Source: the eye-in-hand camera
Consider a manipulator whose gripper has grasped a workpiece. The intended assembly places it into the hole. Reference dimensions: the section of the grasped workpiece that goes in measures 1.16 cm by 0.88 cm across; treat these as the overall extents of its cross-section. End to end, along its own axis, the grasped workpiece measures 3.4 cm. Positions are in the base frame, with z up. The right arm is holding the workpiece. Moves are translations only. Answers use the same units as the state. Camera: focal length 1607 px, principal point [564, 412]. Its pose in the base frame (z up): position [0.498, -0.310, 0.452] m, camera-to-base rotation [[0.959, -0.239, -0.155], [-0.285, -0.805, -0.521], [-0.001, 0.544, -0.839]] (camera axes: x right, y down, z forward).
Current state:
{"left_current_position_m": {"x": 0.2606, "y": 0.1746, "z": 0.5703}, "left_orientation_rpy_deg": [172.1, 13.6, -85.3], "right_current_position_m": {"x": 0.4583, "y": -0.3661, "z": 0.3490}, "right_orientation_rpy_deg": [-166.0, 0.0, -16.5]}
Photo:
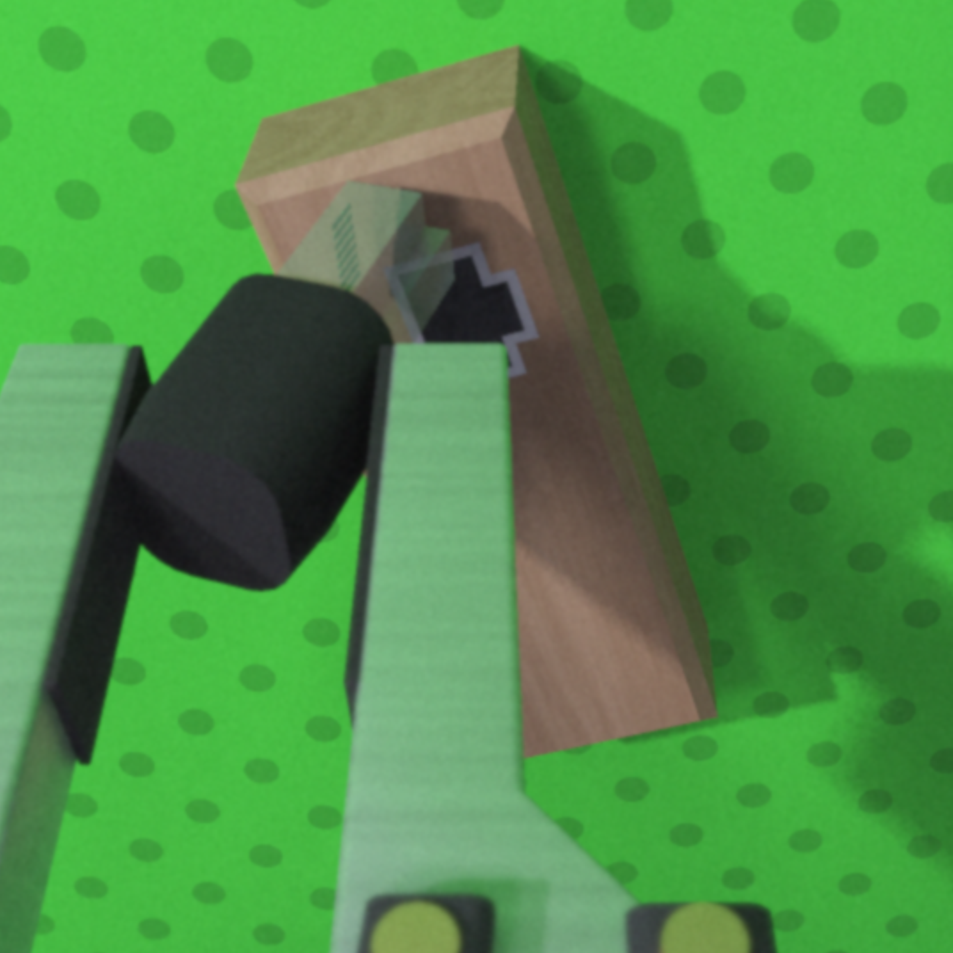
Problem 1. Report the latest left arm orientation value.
[172.1, 13.6, -85.3]

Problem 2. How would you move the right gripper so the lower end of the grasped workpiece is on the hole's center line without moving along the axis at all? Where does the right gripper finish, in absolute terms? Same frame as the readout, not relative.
{"x": 0.4601, "y": -0.3768, "z": 0.3490}
